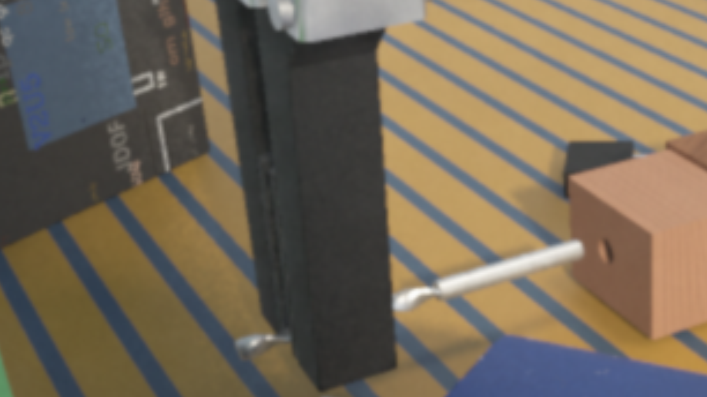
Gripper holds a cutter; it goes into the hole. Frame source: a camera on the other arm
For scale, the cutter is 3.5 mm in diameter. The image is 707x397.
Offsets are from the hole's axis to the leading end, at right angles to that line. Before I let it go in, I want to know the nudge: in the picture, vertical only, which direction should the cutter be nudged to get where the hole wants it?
Down

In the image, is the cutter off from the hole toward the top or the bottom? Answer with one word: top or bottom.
top
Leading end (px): (579,249)
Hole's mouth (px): (606,251)
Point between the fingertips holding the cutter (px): (327,339)
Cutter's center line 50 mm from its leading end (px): (302,332)
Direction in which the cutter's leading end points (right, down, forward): [0.86, -0.26, 0.43]
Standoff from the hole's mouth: 5.3 mm
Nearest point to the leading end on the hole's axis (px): (579,259)
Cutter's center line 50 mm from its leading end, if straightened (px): (302,332)
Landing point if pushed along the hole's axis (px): (605,241)
